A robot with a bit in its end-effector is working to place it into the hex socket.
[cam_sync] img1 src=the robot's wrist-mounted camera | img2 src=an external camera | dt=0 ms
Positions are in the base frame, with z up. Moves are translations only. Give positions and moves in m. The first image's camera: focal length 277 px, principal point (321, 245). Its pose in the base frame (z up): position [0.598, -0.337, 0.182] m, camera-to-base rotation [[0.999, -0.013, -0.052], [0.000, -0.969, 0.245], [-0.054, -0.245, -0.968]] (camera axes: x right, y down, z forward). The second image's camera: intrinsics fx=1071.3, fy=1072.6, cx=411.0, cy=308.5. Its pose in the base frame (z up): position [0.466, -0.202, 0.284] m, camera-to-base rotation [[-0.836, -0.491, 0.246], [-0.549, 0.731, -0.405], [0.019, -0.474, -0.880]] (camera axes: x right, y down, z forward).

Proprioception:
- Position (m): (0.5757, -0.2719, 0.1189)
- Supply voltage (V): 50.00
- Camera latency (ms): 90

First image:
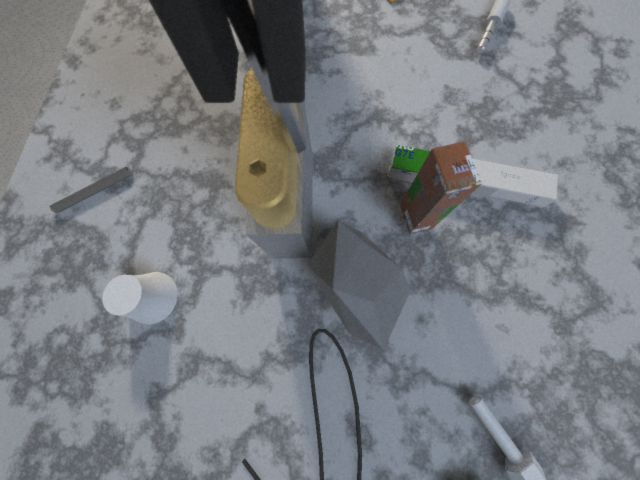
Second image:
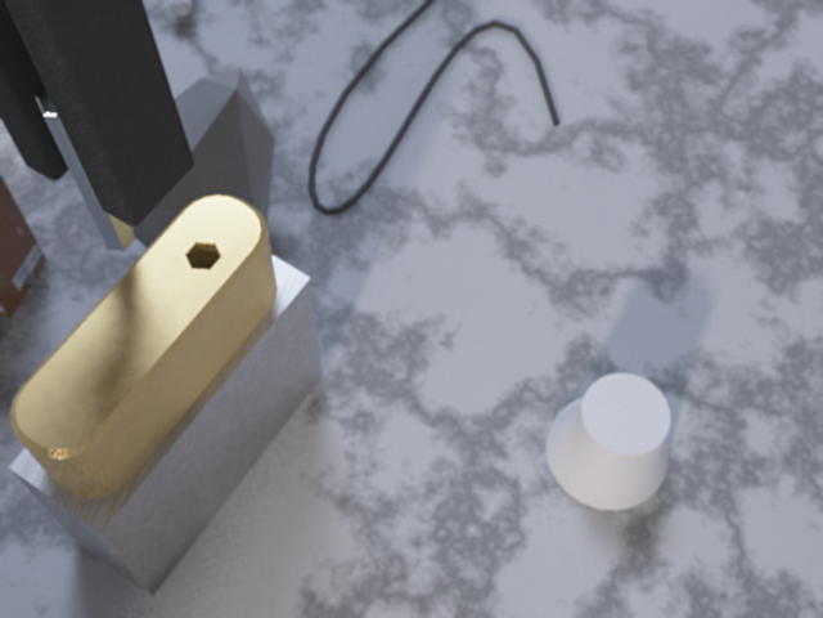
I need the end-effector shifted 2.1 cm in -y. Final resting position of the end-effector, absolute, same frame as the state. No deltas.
(0.5757, -0.2929, 0.1189)
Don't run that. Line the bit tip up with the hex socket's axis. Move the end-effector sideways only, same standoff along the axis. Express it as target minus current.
(-0.0168, -0.0075, 0.0000)
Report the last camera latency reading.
90 ms
